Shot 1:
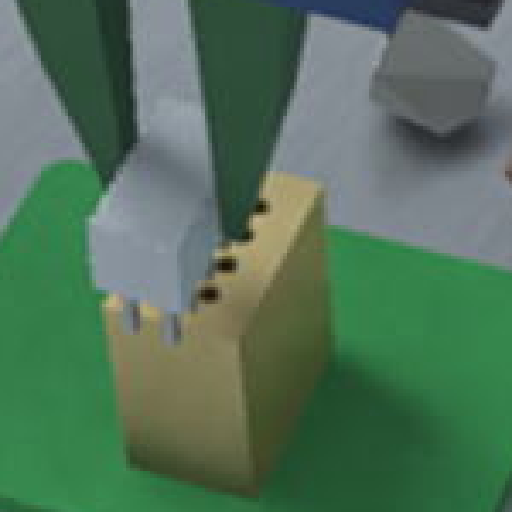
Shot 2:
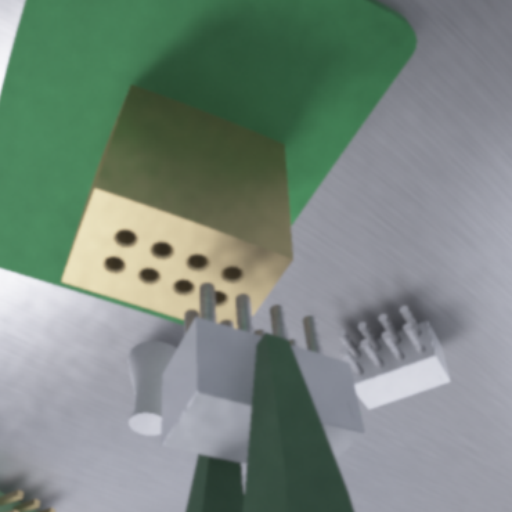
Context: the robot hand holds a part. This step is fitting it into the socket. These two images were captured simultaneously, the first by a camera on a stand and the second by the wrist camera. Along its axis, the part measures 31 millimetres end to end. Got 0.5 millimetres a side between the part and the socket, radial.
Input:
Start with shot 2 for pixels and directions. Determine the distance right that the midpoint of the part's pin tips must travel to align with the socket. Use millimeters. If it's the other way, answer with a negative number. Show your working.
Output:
Leading end at [251, 317], socket at [173, 269]
Gap along the axis ≈ 7.3 mm
Pushed straight in, it lands at [251, 293]
Its miss has a component of 79.5 px right
Scale that way ≈ 4.64 px/mm
Offset = 79.5 / 4.64 = 17.1 mm
Answer: -17.1
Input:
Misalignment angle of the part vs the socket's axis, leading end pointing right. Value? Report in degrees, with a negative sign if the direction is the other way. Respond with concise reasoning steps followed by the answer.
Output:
Leading end at [251, 317]
10 mm back along its center line: [255, 351]
If it were straight, that would be at [251, 353]
The difference has a component of 3.5 px right
At about 4.96 px/mm, that's 3.5 / 4.96 = 0.7 mm
Its tail end leans asin(0.7 / 10) = 4° that way, so its leading end points left
Answer: -4
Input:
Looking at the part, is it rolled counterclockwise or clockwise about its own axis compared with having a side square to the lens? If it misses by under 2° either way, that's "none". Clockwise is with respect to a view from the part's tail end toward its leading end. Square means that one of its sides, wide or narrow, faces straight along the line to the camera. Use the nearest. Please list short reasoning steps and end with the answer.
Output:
Across its leading end, its midline runs from [193, 299] to [304, 333]
Square to the camera, that would run from [189, 323] to [313, 311]
So it's rolled about 31° clockwise
Answer: clockwise
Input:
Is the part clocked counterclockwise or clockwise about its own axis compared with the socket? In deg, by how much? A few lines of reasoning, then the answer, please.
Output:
Across its leading end, its midline runs from [193, 299] to [304, 333]
Matched to the socket, that would run from [193, 300] to [305, 333]
So it's rolled about 1° clockwise
Answer: clockwise, 1°
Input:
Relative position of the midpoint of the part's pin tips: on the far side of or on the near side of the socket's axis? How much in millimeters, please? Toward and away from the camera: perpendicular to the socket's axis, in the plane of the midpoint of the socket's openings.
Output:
far side, 5.7 mm
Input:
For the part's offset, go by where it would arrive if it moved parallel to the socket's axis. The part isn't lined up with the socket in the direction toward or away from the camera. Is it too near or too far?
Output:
Too far
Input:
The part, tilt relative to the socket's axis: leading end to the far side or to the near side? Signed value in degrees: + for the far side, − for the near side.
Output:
3
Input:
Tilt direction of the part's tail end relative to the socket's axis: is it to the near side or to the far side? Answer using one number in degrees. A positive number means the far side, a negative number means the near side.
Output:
-3
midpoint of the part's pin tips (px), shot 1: [178, 284]
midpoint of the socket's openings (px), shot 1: [215, 244]
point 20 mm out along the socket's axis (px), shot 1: [206, 169]
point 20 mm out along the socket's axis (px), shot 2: [164, 339]
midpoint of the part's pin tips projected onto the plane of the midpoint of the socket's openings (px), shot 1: [181, 311]
